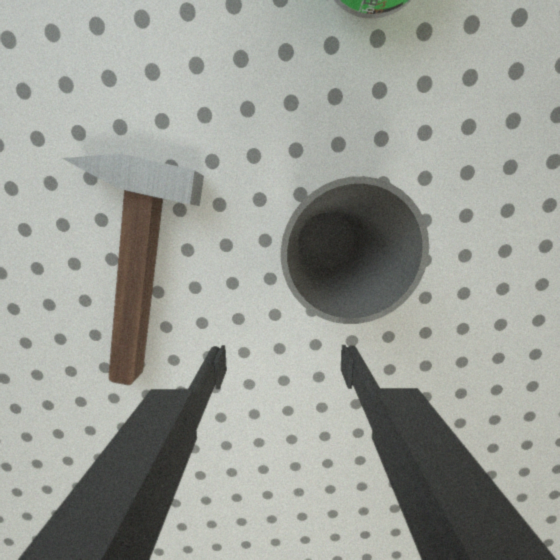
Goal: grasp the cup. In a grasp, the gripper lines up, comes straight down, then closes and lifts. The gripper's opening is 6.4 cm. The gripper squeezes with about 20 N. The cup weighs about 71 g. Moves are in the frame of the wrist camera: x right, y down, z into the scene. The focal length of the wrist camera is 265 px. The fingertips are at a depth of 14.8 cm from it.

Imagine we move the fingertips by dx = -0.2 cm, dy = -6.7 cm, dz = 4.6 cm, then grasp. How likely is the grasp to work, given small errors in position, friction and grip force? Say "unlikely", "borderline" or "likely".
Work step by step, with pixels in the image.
Open fingertips: (236, 248) and (323, 248)
Their height above the table: 4.4 cm
Way in: clear.
The fingers overlap it by 5.3 cm from their tips.
Width at the pads: 0.8 cm
Once gripped, the pads press on it about 10° from head-on.
Weight: about 71 g
Center of mass: (335, 245), 3.5 cm horizontally from the middle of where it's gripped
The pads can hold that.
Answer: likely

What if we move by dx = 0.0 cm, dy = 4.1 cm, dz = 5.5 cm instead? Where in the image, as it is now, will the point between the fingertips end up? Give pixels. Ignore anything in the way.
(282, 389)

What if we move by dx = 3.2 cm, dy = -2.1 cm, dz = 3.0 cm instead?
(330, 312)

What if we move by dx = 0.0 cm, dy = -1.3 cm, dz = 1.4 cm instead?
(283, 329)

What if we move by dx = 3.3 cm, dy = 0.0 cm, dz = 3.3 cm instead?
(330, 343)

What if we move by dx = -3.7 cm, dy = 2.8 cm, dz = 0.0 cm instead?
(218, 406)

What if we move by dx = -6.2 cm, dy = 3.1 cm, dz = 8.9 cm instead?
(213, 363)

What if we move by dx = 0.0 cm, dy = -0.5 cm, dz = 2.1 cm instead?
(283, 339)

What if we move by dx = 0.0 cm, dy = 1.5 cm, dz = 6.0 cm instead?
(282, 353)
